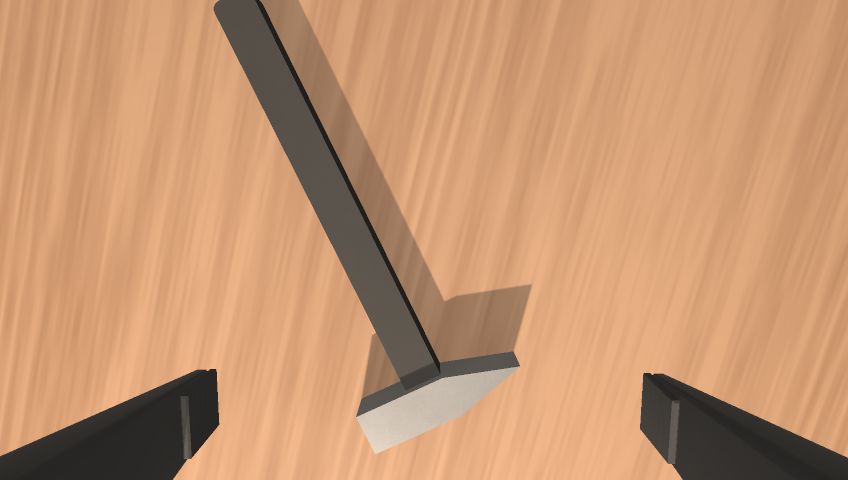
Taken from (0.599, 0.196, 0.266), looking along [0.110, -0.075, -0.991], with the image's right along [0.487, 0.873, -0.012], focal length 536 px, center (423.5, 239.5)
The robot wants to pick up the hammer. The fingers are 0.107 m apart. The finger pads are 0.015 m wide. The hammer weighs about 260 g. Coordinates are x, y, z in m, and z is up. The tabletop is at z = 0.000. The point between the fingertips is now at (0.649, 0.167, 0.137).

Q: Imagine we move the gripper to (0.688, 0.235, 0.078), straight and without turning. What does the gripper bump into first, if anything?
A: Nothing

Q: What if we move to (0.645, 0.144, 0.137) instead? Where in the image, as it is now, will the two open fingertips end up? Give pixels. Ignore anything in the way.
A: (134, 424) and (552, 428)

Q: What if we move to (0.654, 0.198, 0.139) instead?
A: (329, 359) and (763, 362)

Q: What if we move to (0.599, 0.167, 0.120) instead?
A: (146, 219) and (535, 221)

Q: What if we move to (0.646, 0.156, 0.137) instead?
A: (175, 404) and (595, 408)

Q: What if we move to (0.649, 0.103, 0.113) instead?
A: (73, 459) and (419, 462)

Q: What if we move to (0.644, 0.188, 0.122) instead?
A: (294, 322) and (680, 325)
